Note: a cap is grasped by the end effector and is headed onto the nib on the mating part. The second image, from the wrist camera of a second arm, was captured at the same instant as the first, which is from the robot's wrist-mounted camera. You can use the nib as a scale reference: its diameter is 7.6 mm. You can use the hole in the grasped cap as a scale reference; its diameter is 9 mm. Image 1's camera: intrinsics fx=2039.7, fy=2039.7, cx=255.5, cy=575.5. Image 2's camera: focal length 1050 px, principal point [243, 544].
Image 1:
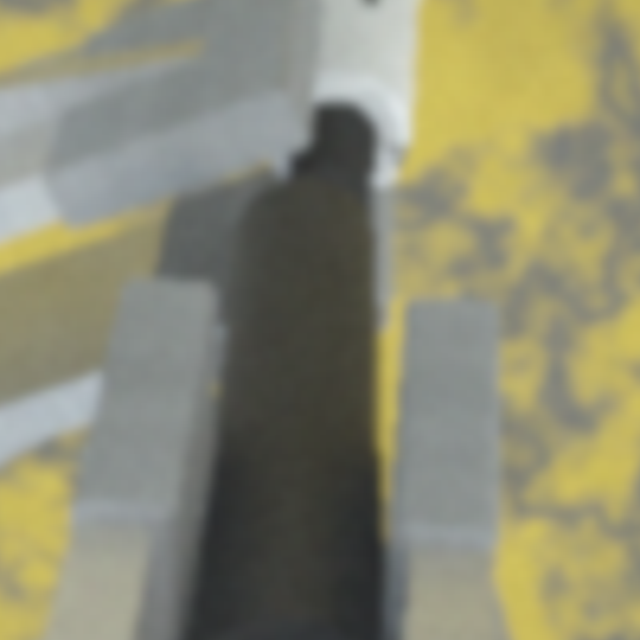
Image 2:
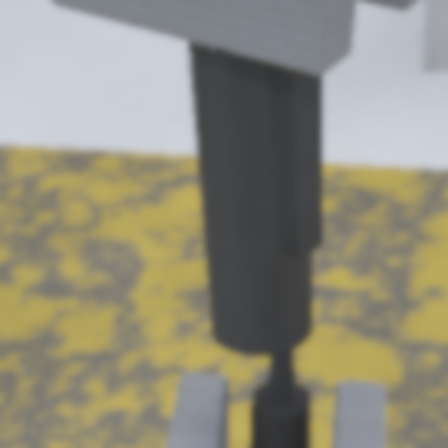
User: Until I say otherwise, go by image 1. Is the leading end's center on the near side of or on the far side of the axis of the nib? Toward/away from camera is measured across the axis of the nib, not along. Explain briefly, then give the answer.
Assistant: Image 1: leading end at [305, 242], nib at [321, 256]
Image 2: leading end at [262, 331], nib at [282, 341]
Let g be the gap along the axis, d the offset away from image 1's camera, and s the offset to the right in image 1
s ≈ -1.4 mm
In image 1 it looks -0.9 mm out along the axis: 0.52 g + 0.86 d + 0.01 s = -0.9
In image 2 it looks 1.0 mm out along the axis: 0.83 g - 0.29 d + 0.48 s = 1.0
Solving: g = 1.4 mm, d = -1.9 mm
So: near side

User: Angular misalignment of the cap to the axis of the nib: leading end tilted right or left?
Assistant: left

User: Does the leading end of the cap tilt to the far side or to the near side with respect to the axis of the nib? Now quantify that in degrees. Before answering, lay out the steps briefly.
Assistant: If it were straight, the cap would be seen about 31° from end-on
It's seen about 26° from end-on
Its rear end leans 31 - 26 = 5° to the near side, so its leading end points to the far side
So: 5° to the far side
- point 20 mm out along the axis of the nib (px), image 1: [303, 404]
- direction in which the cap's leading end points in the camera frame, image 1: [0.04, -0.58, 0.82]
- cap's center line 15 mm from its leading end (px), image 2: [256, 195]
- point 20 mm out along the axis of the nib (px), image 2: [287, 163]
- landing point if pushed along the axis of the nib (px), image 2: [262, 342]
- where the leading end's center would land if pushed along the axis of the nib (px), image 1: [306, 233]
